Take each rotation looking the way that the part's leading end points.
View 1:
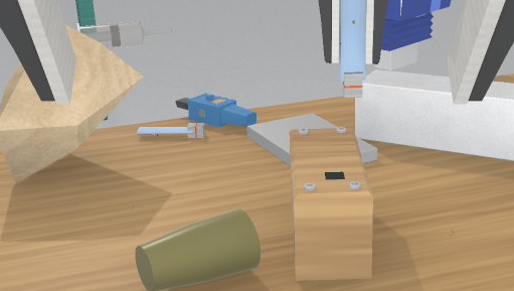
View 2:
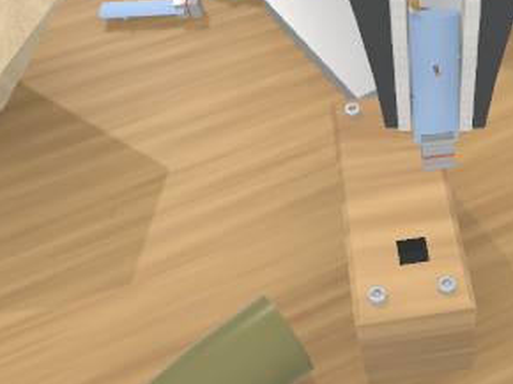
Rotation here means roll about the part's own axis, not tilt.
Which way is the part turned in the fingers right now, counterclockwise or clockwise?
Counterclockwise
